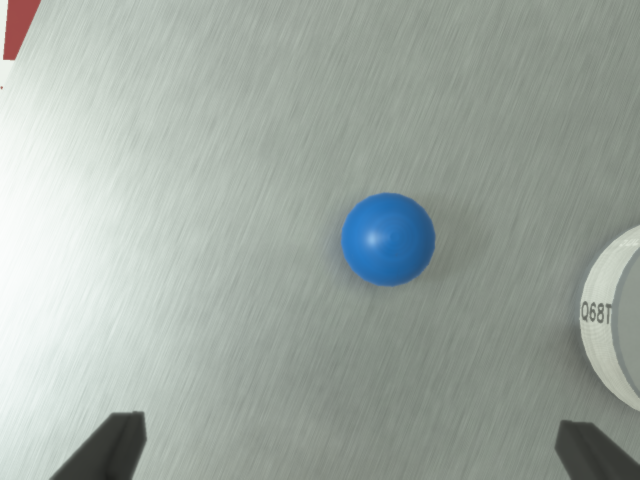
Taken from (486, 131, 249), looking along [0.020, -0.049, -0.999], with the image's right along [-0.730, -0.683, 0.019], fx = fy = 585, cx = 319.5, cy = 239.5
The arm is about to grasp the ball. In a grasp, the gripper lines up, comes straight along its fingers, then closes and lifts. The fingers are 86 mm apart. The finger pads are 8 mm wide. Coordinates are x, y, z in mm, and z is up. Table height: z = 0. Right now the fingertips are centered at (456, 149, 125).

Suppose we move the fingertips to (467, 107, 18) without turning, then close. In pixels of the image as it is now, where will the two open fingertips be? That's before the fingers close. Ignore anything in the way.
(275, 254) and (492, 259)

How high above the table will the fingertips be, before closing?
18 mm

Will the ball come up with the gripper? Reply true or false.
true
